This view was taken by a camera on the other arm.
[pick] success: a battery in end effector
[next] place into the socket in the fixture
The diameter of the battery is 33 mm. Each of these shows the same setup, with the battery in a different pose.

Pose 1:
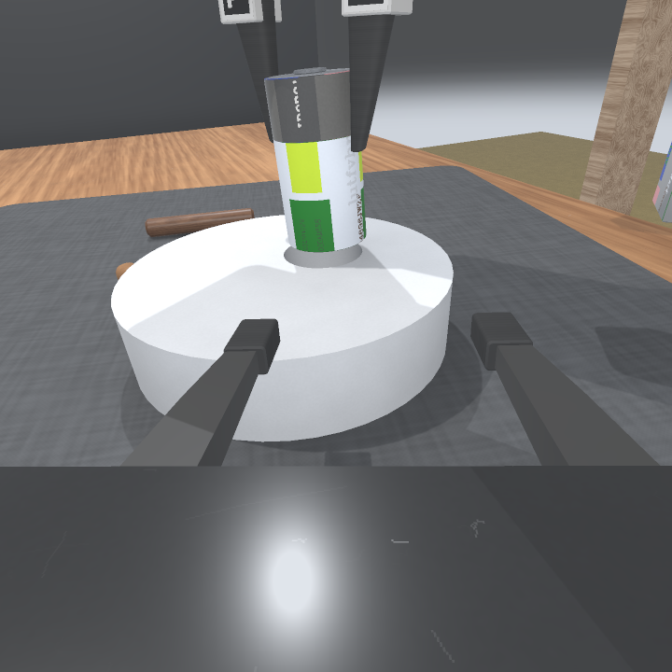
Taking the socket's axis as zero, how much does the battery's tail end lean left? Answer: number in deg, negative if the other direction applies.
2
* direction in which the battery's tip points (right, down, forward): [0.09, 0.84, 0.53]
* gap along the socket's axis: 6.2 mm

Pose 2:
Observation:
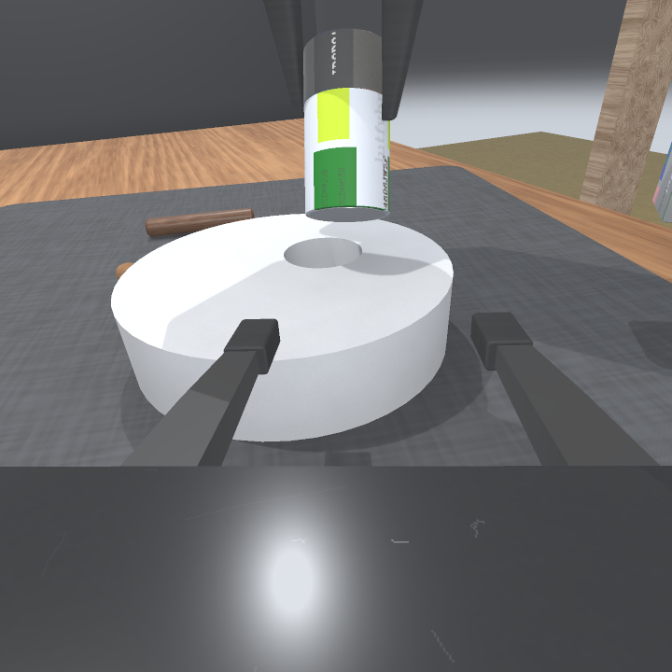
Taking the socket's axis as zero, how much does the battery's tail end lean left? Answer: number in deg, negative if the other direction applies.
-2
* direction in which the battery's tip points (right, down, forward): [0.01, 1.00, 0.07]
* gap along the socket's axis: 18.5 mm

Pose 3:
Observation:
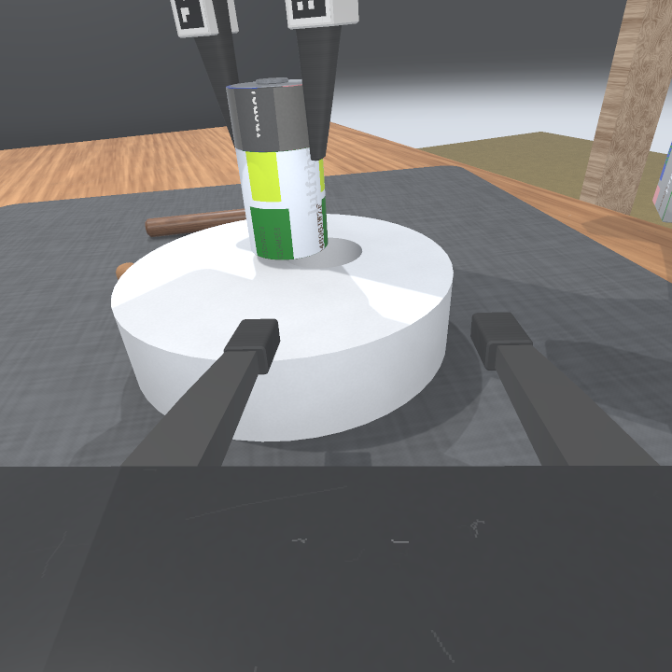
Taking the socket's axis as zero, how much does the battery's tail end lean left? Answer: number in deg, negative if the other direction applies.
0
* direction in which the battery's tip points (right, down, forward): [0.05, 0.84, 0.54]
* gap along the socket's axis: 3.7 mm

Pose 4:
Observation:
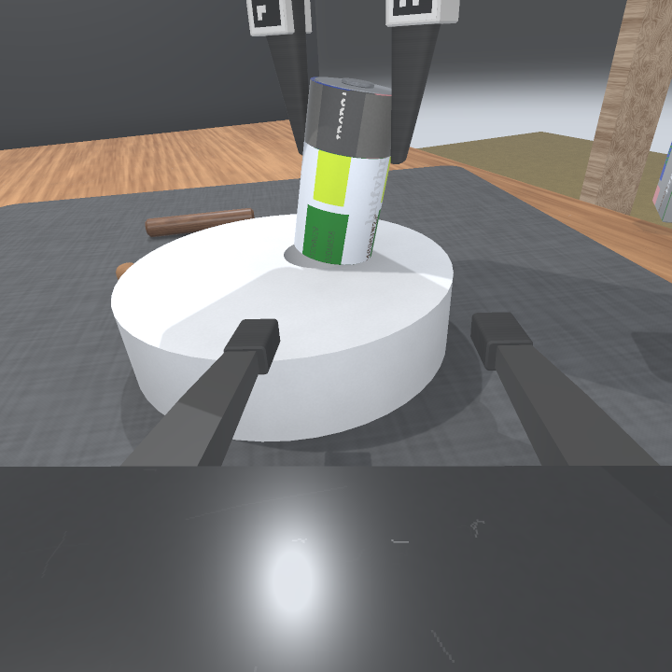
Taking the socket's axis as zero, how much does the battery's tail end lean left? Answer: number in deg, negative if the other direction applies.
-11
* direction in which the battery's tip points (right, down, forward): [-0.14, 0.82, 0.56]
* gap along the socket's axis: 3.1 mm

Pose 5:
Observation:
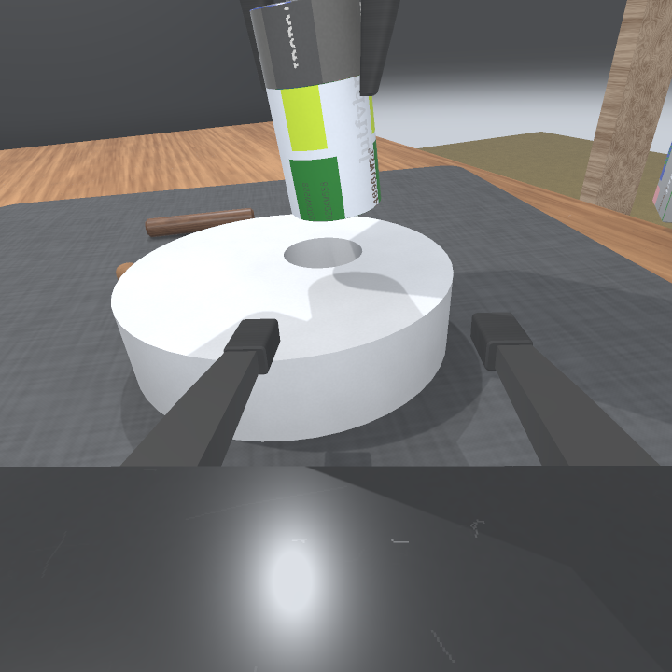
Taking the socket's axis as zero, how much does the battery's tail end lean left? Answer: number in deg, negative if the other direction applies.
6
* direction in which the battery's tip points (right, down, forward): [0.14, 0.80, 0.58]
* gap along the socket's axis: 26.0 mm

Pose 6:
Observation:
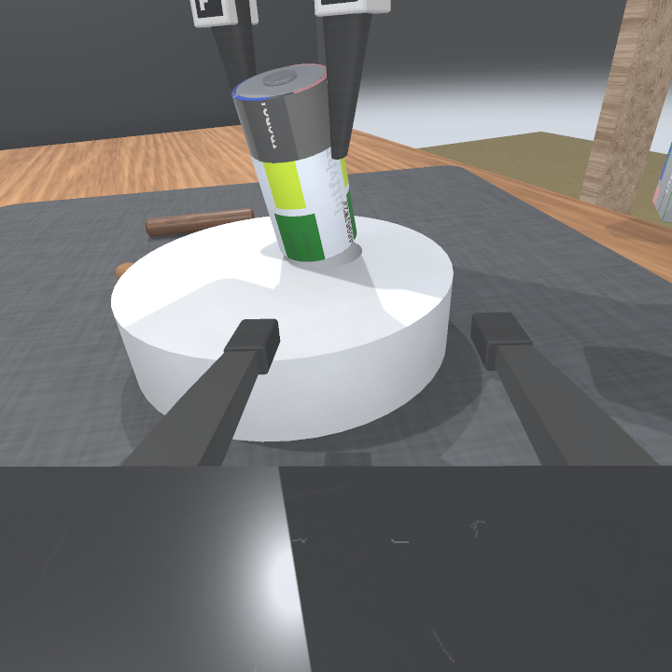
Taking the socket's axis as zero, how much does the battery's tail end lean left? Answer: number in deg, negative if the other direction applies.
8
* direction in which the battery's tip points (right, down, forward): [0.17, 0.70, 0.69]
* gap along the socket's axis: 7.1 mm

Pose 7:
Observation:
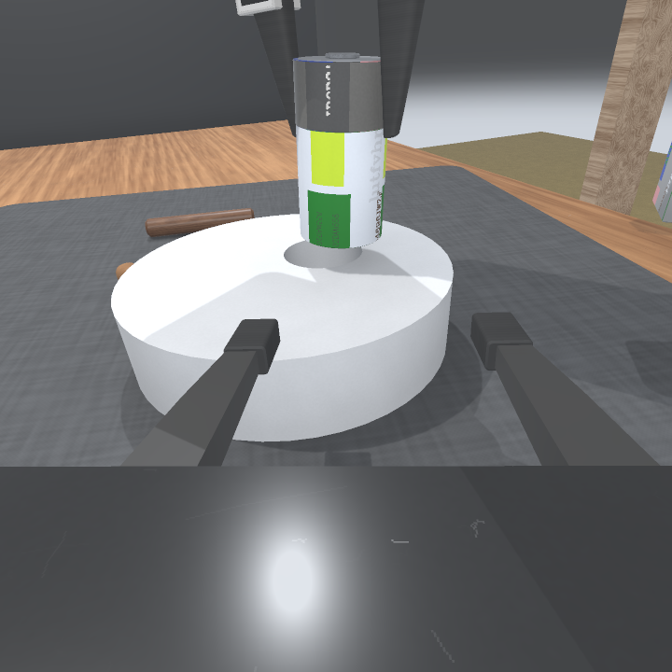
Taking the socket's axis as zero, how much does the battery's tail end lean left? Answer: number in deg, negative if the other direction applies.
-3
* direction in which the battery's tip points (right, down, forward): [0.00, 0.83, 0.56]
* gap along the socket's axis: 10.4 mm

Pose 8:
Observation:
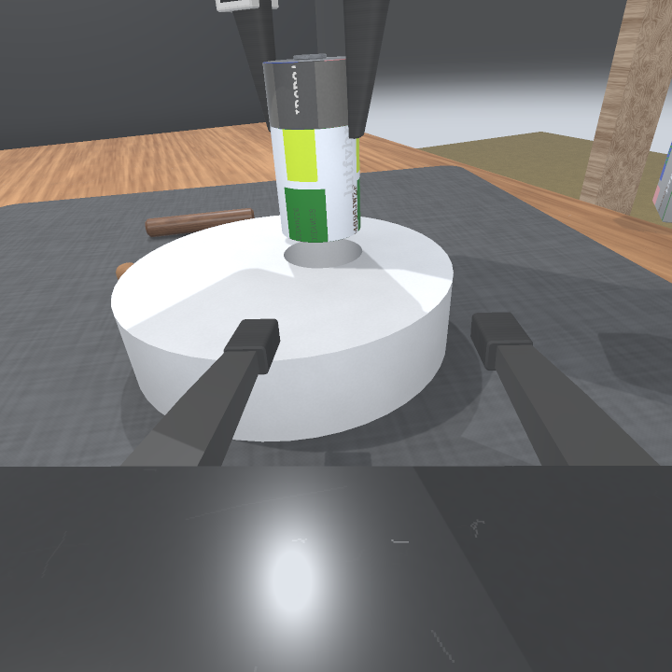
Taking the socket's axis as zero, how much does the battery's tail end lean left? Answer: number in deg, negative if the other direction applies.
0
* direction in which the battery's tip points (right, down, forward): [0.05, 0.84, 0.54]
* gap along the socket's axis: 10.3 mm
